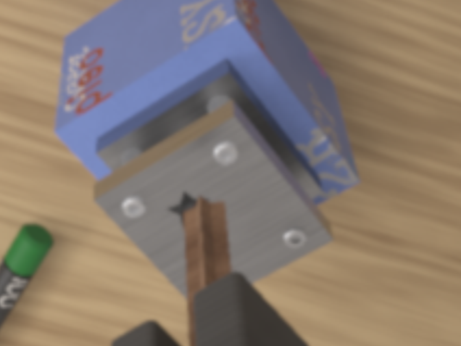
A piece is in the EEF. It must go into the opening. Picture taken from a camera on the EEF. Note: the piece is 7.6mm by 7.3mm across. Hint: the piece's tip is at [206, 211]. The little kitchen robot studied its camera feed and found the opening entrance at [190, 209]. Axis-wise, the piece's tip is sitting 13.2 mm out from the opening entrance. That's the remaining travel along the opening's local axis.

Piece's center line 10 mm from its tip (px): [208, 244]
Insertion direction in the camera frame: [0.00, -0.60, 0.80]
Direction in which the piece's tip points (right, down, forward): [0.01, -0.55, 0.83]
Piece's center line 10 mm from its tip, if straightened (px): [209, 246]
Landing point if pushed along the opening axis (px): [202, 168]
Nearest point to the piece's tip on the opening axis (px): [193, 252]
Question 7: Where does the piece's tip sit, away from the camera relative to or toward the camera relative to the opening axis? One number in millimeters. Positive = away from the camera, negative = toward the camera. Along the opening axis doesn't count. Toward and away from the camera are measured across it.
-9.3
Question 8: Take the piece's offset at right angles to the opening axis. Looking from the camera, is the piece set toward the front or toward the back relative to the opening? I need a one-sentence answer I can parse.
It is set toward the front.
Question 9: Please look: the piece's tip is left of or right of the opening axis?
Right
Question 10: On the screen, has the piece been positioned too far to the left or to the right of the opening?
It has been positioned too far to the right.
